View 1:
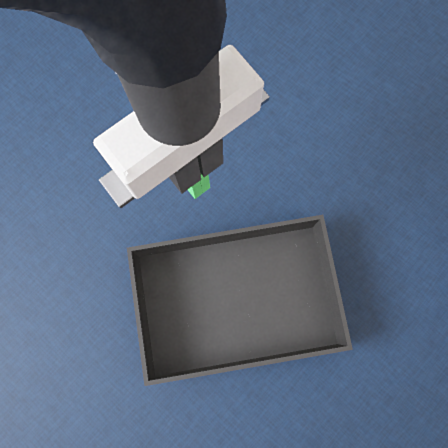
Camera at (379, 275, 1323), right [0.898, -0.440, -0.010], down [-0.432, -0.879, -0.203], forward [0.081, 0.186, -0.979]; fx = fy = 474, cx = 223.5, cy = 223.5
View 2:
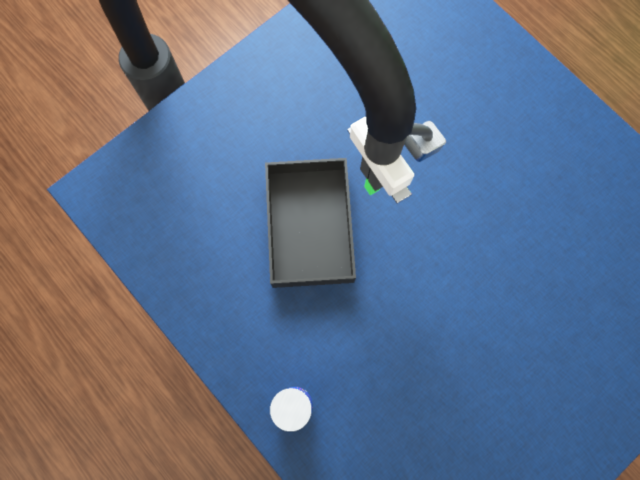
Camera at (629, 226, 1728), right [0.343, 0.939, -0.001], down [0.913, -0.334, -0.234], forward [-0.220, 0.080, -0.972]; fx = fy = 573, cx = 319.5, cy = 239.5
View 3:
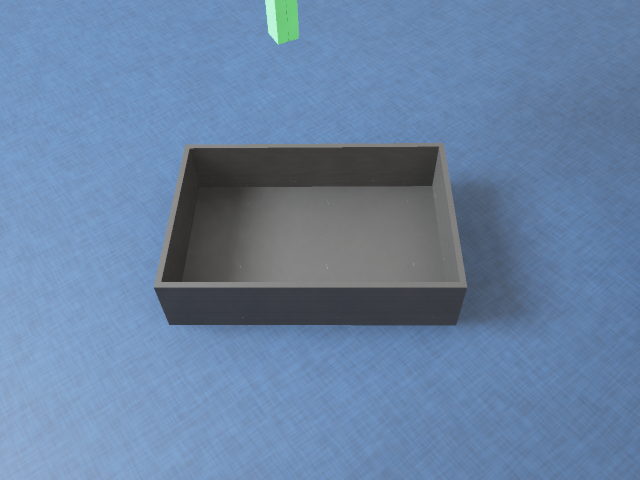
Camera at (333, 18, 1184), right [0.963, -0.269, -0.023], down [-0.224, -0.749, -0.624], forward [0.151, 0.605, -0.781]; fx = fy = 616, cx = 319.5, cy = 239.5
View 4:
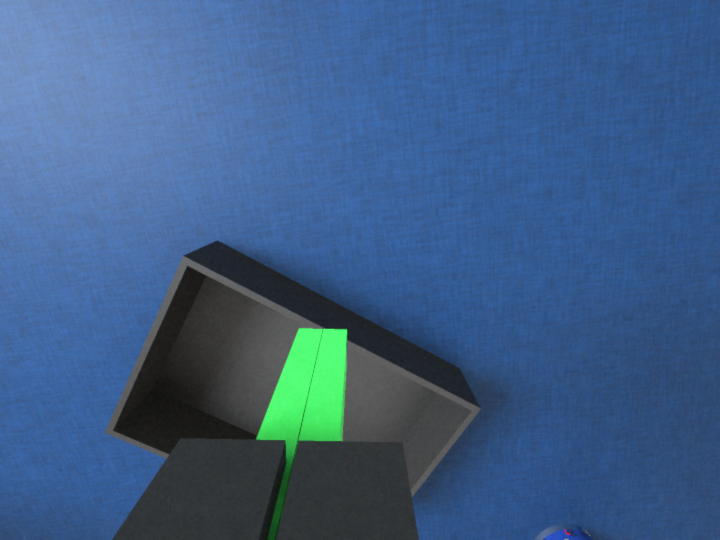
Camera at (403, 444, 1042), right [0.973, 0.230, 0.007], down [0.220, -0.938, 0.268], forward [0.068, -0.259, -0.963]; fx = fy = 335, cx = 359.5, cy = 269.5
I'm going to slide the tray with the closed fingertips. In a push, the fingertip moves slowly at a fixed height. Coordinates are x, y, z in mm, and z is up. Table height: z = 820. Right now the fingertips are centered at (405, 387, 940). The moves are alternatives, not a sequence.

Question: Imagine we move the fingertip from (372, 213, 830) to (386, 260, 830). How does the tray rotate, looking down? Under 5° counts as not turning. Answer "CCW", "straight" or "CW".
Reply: straight

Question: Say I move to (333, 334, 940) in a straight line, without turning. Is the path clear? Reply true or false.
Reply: true

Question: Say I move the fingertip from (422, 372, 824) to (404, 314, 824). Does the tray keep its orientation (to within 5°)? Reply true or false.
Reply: true

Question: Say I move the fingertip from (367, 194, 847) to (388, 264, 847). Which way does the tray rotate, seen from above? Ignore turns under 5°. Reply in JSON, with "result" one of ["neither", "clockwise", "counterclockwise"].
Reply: {"result": "neither"}

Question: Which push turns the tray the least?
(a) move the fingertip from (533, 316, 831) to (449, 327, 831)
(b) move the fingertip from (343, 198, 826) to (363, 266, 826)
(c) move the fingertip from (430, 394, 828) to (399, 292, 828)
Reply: (c)

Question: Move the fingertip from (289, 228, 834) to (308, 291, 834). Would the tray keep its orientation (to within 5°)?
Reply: No.

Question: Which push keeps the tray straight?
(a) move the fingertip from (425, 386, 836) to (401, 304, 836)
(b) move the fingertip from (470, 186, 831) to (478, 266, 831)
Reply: (a)

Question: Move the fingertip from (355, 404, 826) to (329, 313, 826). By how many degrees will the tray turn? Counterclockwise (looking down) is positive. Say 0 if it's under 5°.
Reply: 29

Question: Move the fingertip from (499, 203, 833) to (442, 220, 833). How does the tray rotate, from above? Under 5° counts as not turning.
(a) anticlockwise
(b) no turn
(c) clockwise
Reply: c

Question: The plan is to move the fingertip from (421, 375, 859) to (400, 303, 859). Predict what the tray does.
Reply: It slides along with almost no turn.
